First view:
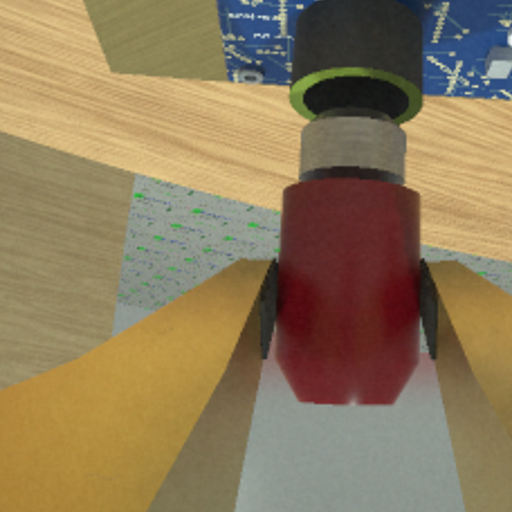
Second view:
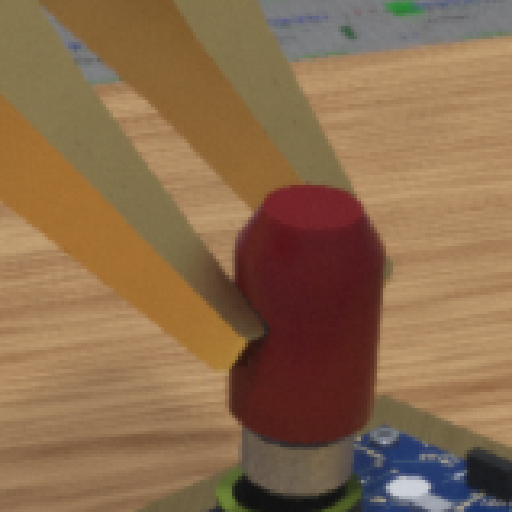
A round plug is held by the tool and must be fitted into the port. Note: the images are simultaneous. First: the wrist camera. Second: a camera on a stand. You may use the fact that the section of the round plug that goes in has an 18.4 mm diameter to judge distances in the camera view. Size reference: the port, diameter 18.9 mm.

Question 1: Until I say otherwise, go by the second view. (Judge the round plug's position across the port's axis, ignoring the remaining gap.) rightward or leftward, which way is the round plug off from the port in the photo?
rightward

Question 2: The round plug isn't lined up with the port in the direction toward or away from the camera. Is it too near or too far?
Too near

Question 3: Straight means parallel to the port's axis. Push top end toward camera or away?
away

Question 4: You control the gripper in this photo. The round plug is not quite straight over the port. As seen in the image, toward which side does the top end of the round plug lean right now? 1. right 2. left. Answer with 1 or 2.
1
